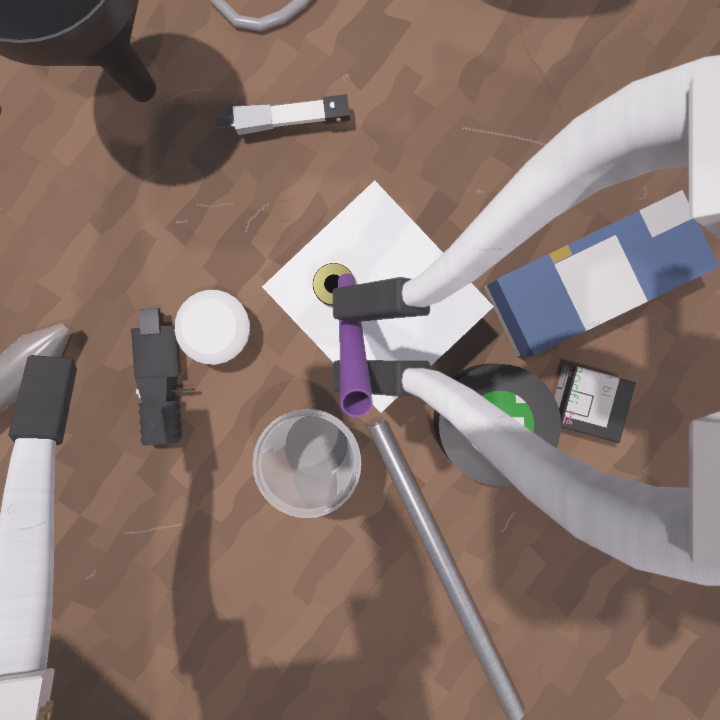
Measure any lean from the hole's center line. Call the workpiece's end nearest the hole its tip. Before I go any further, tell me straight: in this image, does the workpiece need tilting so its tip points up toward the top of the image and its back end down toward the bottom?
No
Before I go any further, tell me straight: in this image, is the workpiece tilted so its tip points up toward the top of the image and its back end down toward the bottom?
Yes
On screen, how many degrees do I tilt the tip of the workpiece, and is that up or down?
26°, down
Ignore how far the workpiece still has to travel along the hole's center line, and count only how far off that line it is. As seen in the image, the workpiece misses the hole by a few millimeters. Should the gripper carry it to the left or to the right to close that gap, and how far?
To the left, 5 mm
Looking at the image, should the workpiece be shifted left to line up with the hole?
Yes
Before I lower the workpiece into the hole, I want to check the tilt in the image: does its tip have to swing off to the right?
Yes
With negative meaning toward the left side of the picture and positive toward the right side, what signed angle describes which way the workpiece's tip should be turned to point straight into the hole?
+3°
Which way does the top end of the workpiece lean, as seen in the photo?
Right
